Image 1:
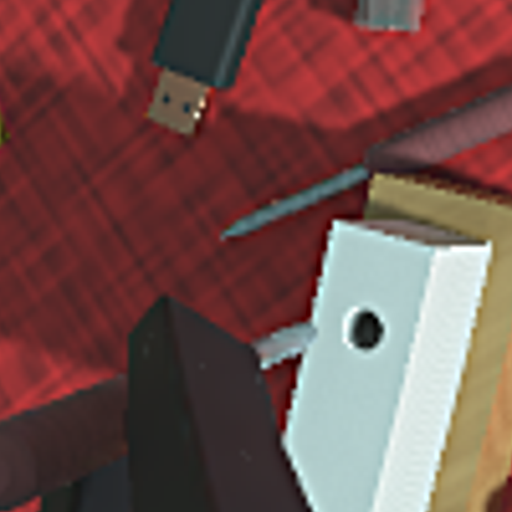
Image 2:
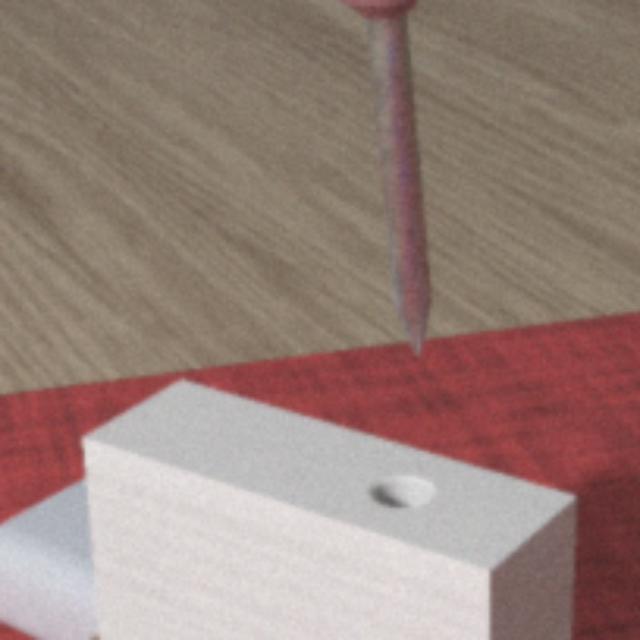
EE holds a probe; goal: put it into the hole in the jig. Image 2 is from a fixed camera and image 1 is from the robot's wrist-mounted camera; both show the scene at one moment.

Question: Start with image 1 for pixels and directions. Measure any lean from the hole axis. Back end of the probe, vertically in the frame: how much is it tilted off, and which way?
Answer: 4°, down
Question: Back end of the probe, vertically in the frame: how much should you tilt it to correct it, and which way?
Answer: 4°, up
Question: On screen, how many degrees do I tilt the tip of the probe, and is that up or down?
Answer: 4°, down
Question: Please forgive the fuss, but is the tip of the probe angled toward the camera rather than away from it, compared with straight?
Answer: No
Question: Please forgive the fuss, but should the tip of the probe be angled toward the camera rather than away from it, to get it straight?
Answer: Yes
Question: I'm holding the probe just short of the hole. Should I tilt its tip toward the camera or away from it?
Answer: Toward the camera.
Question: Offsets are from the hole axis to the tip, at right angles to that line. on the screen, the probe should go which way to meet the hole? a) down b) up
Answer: a
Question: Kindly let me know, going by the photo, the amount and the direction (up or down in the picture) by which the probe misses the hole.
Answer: Up, 2 mm
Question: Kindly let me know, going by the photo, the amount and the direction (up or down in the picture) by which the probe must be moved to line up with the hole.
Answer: Down, 2 mm
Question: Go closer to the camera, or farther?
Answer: Closer.
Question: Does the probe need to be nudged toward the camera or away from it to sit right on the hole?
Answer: Toward it
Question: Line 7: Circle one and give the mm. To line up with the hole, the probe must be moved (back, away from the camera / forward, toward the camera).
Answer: Forward, toward the camera, 1 mm
